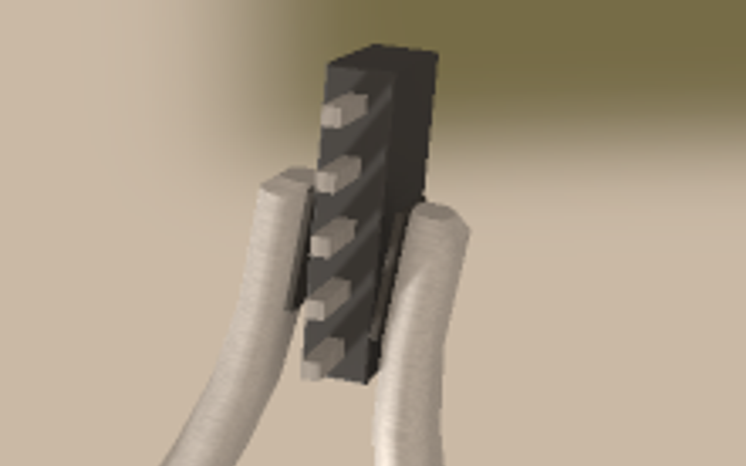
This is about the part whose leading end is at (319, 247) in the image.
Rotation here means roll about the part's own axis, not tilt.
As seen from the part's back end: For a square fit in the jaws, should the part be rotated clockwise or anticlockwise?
Anticlockwise

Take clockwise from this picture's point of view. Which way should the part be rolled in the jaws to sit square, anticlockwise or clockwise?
Clockwise

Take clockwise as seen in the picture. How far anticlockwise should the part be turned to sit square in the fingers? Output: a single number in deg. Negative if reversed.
-7
